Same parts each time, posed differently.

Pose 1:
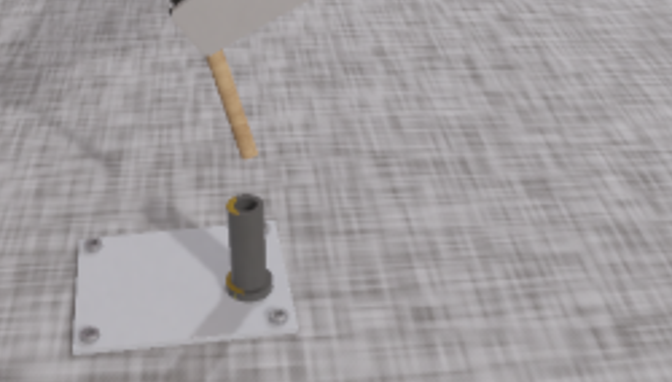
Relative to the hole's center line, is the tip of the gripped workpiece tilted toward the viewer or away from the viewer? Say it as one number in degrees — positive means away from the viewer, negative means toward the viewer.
-8
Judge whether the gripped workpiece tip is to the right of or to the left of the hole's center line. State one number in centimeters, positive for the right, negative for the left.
0.2
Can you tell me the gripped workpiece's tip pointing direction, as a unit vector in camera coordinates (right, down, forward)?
[0.29, 0.83, 0.47]
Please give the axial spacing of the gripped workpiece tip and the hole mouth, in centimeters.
1.9 cm

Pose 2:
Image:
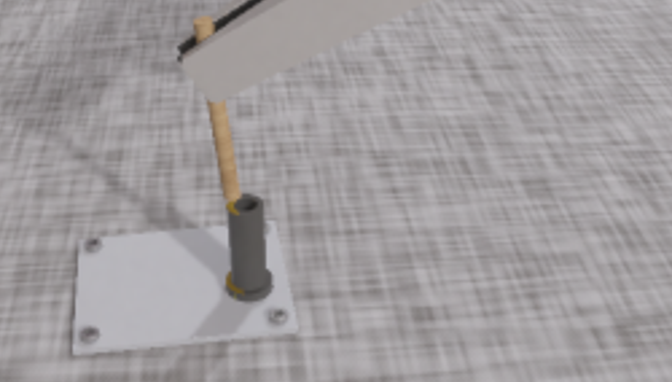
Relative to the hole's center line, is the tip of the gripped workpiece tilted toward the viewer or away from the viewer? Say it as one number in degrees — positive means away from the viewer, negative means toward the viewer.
0
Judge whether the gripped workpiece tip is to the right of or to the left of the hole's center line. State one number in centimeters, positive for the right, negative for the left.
-0.4
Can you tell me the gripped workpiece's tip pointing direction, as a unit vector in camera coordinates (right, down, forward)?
[0.12, 0.79, 0.61]
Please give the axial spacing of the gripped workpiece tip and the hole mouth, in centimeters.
0.3 cm

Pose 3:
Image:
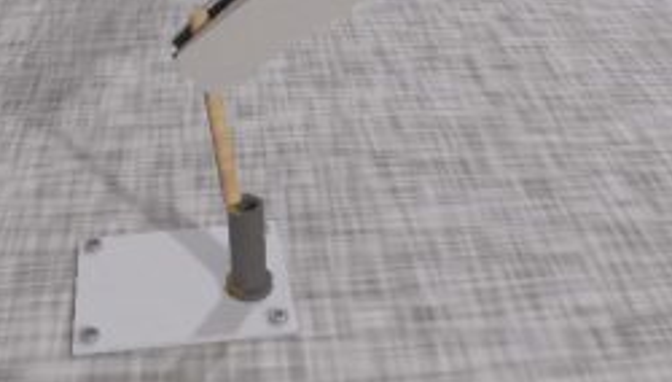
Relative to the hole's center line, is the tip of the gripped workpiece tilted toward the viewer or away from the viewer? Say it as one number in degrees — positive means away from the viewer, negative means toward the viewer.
-10
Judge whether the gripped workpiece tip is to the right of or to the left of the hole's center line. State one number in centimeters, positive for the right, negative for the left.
-0.4
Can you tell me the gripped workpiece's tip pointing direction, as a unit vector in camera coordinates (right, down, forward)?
[0.15, 0.88, 0.45]
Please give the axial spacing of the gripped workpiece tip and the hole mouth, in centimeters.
0.4 cm

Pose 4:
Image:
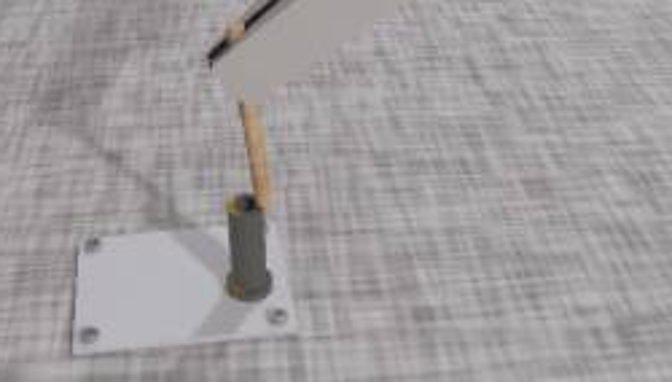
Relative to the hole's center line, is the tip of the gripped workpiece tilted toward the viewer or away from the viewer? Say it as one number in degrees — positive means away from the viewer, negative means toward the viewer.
-2
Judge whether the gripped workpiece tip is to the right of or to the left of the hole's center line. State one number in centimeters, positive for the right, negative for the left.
0.6
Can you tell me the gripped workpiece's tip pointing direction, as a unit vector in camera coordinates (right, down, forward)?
[0.14, 0.80, 0.58]
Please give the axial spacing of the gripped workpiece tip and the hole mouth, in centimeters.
0.0 cm

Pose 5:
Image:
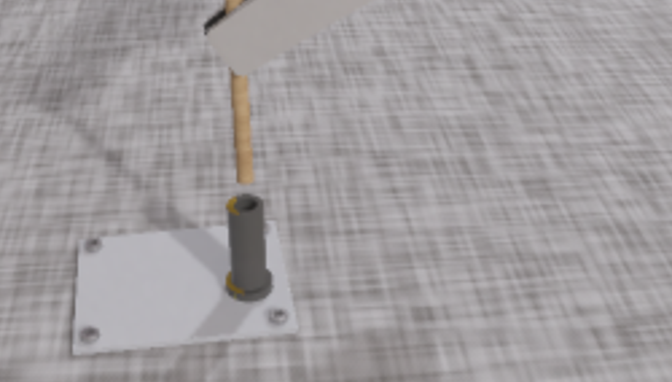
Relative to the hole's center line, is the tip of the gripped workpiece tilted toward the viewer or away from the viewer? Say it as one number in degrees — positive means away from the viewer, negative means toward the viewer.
-6
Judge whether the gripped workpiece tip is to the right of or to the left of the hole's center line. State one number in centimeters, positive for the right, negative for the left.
0.0
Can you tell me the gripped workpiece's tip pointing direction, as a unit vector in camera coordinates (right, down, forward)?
[0.05, 0.85, 0.52]
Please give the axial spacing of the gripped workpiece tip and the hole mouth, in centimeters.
0.6 cm
